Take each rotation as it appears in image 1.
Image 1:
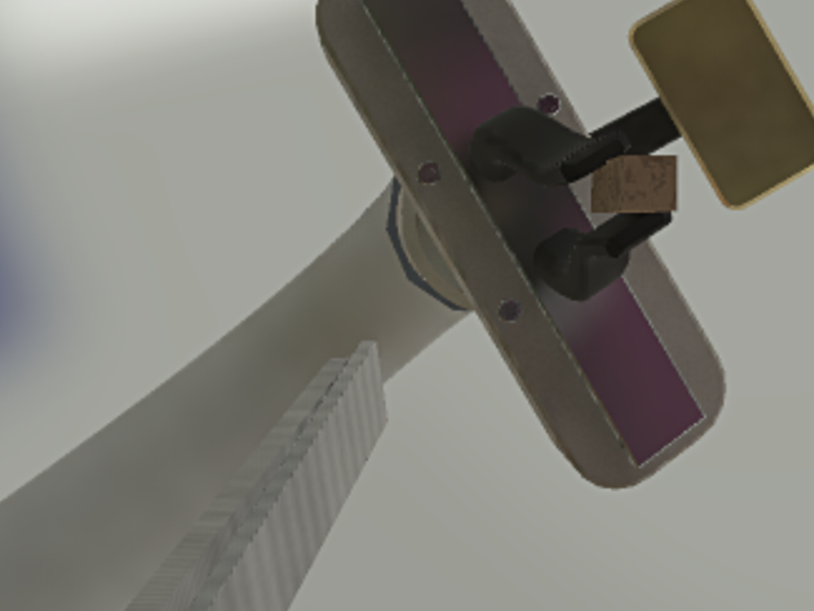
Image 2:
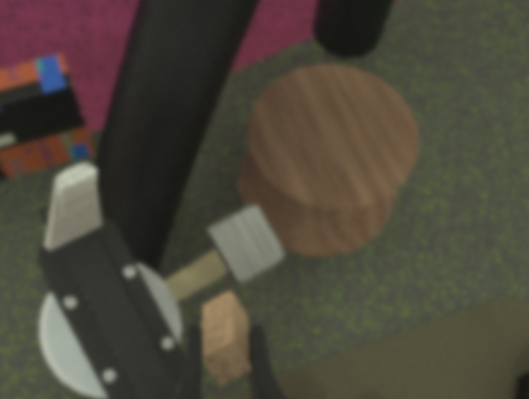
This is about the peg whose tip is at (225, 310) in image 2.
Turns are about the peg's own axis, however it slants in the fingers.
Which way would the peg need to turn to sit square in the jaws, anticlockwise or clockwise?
Anticlockwise

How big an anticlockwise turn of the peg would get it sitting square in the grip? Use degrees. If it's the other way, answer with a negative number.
32
